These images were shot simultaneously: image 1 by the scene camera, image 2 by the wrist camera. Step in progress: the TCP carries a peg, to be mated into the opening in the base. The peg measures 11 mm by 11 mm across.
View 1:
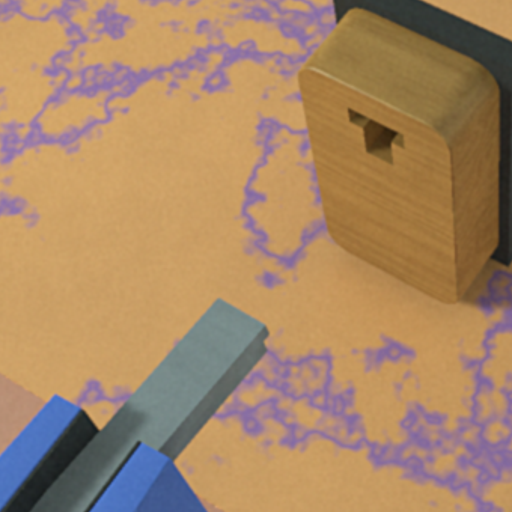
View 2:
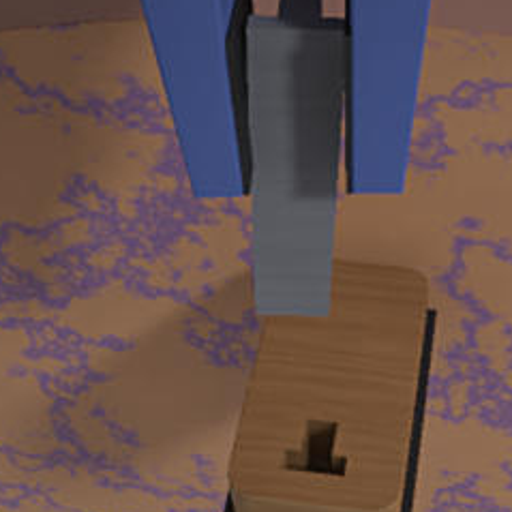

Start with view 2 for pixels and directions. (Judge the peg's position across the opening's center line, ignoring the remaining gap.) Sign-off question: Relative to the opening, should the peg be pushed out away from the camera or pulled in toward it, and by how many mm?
In toward the camera, 1 mm
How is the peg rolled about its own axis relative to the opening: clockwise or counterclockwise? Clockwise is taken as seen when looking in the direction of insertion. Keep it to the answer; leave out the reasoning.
counterclockwise
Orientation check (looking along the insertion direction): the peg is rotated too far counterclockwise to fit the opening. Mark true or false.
True
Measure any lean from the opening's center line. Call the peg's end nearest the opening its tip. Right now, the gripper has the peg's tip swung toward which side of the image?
Left
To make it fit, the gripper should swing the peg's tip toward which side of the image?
Right
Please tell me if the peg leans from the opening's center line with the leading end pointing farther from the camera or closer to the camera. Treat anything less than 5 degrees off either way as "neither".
neither
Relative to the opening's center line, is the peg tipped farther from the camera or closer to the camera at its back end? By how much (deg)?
closer, 1 degree
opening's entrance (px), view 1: [377, 140]
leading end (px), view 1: [249, 328]
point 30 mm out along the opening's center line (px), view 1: [285, 257]
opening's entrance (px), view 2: [317, 446]
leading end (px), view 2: [293, 288]
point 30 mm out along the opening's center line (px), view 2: [314, 350]
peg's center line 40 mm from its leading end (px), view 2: [298, 73]
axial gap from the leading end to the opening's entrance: 45 mm
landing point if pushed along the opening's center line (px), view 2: [303, 443]
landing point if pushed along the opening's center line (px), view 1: [390, 147]
